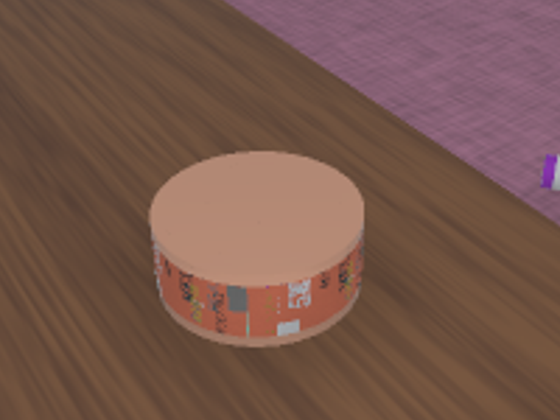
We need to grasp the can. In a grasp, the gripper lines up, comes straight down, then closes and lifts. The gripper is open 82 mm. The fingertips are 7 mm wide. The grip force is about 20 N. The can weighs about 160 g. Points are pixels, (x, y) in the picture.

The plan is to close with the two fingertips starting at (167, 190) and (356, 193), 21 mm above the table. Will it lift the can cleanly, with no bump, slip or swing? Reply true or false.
false
